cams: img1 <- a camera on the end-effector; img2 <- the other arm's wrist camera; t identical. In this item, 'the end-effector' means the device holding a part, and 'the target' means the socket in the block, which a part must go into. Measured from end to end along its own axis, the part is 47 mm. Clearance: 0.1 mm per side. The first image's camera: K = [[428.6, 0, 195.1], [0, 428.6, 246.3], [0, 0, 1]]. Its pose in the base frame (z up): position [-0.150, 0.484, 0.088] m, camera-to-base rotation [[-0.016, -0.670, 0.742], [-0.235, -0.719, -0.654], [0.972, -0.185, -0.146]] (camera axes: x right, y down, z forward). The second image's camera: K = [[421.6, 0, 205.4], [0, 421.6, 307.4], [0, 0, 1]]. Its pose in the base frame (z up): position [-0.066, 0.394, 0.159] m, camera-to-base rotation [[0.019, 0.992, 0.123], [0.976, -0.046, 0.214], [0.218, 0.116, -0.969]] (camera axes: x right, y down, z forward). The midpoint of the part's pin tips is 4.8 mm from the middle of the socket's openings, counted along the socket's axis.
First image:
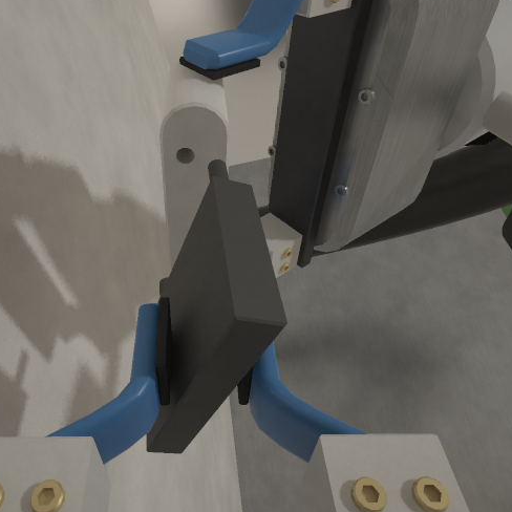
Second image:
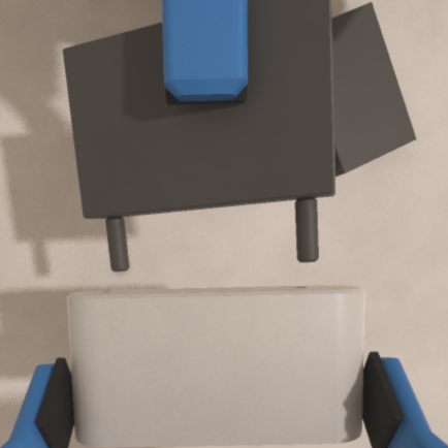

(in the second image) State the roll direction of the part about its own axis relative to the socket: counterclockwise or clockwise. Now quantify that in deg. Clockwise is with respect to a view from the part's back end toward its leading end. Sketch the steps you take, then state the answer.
Across its leading end, its midline runs from (112, 271) to (318, 261)
Matched to the socket, that would run from (99, 275) to (315, 258)
So it's rolled about 19° clockwise
=> clockwise, 19°

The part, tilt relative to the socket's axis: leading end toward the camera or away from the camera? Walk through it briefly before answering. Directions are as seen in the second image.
Leading end at (206, 266)
30 mm back along its center line: (195, 116)
If it were straight, that would be at (203, 119)
The difference has a component of 3.1 px toward the camera
At about 1.67 px/mm, that's 3.1 / 1.67 = 1.9 mm
Its back end leans asin(1.9 / 30) = 4° that way, so its leading end points away from the camera
=> away

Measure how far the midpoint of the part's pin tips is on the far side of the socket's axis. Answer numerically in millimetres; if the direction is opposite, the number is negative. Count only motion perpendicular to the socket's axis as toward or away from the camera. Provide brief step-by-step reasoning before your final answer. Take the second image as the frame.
The second image: leading end at (206, 266), socket at (199, 289)
The first image: leading end at (188, 230), socket at (187, 223)
Let g be the gap along the axis, d the offset away from the second image's camera, and s the offset to the right in the second image
s ≈ 1.7 mm
In the second image it looks 4.7 mm out along the axis: 1.0 g + 0.07 d = 4.7
In the first image it looks 0.4 mm across the axis (right is positive): -1.0 d - 0.05 s = 0.4
Solving: g = 4.7 mm, d = -0.5 mm
=> -0.5

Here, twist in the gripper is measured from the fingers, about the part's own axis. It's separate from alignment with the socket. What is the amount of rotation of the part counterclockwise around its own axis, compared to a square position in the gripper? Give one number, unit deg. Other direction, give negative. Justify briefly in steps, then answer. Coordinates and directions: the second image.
Across its leading end, its midline runs from (112, 271) to (318, 261)
Square in the fingers, that would run from (99, 275) to (315, 258)
So it's rolled about 19° clockwise
=> -19
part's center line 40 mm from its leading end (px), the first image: (200, 369)
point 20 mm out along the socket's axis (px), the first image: (186, 277)
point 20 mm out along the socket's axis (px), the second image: (197, 193)
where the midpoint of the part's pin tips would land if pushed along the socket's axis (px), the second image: (207, 289)
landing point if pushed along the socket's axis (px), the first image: (188, 218)

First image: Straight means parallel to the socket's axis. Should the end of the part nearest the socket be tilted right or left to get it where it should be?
right

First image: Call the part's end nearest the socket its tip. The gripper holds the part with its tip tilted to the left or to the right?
The tip is tilted to the left.

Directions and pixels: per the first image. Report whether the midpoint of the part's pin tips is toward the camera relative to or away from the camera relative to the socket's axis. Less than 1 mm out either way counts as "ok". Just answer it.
toward

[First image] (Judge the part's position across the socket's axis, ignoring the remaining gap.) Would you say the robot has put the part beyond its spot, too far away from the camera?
No
